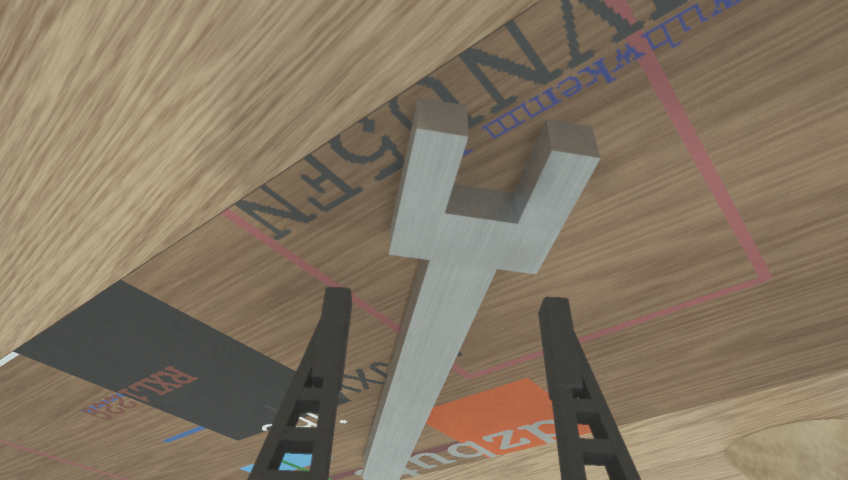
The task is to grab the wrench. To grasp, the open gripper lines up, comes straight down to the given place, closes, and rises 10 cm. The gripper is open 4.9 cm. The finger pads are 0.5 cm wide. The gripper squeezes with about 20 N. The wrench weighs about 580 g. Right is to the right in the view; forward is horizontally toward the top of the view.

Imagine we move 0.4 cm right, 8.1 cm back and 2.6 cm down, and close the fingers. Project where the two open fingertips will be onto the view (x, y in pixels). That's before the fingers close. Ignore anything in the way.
(387, 359) and (511, 365)

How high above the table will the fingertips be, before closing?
0.9 cm

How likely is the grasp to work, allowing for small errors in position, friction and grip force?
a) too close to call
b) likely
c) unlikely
b

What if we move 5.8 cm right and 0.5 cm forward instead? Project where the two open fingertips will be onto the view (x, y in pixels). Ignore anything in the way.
(579, 289) and (771, 298)

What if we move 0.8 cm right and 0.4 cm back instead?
(381, 305) and (566, 314)

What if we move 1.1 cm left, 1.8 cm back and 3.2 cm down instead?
(334, 246) and (487, 253)

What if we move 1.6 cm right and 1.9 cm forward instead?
(414, 249) and (623, 259)
